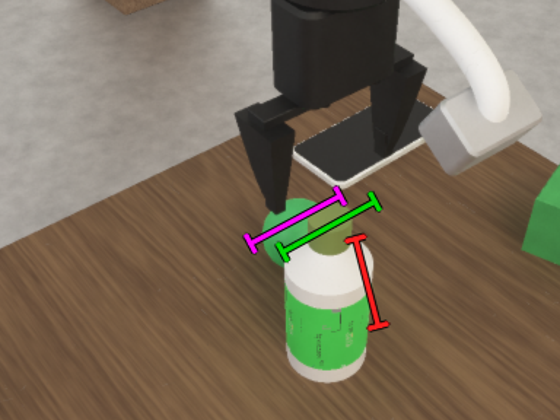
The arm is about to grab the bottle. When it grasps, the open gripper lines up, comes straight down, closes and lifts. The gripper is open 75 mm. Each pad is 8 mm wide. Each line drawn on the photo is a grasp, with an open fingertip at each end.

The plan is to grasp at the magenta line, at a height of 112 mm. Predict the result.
The fingers miss it, and close on air.
